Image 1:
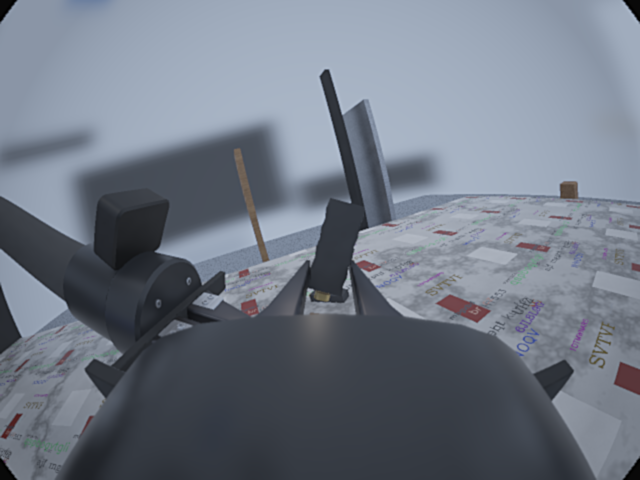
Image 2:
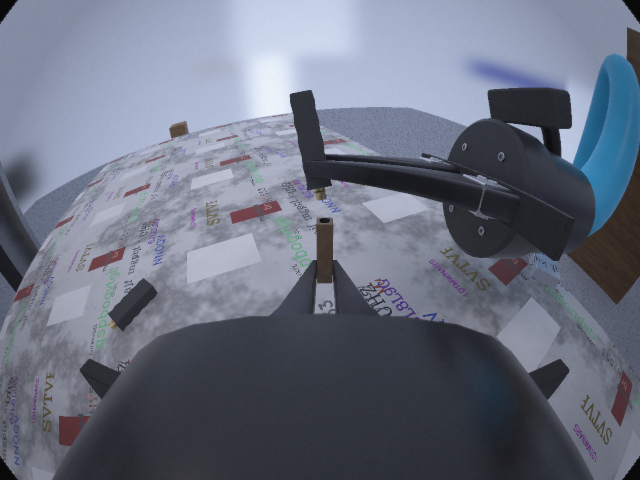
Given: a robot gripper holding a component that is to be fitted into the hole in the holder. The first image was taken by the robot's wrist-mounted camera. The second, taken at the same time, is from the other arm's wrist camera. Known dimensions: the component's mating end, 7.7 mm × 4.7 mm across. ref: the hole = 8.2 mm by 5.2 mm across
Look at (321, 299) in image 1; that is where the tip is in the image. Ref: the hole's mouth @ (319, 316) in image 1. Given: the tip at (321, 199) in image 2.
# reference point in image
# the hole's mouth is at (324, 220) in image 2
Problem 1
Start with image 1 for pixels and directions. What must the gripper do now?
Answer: Tilt the component's back end 10° to the left and 10° toward the viewer, pivoting on its tip. Roll it 3° clockwise, as seen from its back end. Move the component 1.3 mm toward the viewer. Then push it straight in.
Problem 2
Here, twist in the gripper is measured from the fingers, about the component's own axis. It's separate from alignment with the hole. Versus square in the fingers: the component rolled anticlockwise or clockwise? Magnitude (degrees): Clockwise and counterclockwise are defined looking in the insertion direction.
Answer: 2° anticlockwise
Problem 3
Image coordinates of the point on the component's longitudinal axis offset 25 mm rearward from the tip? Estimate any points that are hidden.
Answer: (333, 252)
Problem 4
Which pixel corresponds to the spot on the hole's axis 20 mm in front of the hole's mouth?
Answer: (322, 282)
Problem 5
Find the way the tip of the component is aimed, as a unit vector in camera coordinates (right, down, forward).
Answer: [-0.25, 0.97, 0.08]
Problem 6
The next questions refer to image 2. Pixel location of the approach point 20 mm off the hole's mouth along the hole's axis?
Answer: (324, 178)
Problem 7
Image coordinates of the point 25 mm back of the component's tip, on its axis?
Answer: (311, 147)
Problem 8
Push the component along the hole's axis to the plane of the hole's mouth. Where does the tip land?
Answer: (321, 220)
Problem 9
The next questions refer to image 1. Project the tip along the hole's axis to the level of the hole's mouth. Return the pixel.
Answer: (319, 315)
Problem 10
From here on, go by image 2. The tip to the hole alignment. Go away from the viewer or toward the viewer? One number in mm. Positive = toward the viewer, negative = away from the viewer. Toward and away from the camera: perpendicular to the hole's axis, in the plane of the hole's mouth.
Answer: 0.2
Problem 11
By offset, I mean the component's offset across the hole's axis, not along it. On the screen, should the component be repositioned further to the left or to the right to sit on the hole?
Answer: It should be repositioned further to the right.
